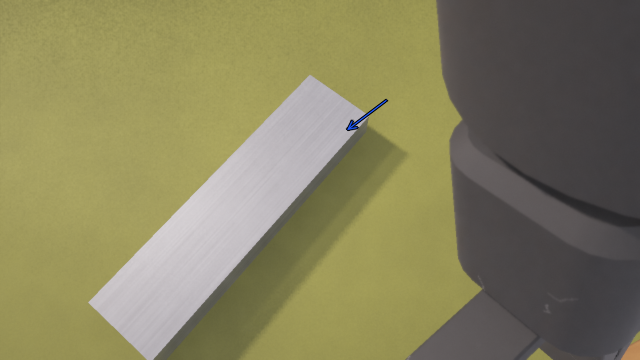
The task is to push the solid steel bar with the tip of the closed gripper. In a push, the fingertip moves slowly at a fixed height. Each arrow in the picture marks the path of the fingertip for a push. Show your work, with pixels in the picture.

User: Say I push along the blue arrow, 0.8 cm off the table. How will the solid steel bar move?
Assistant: Center of mass: (242, 208)
Path: (386, 100) to (348, 129)
Looking along the push, its line passes 0.1 cm left of the center of mass.
That leaves almost no lever to turn it.
Answer: It slides along with almost no turn.
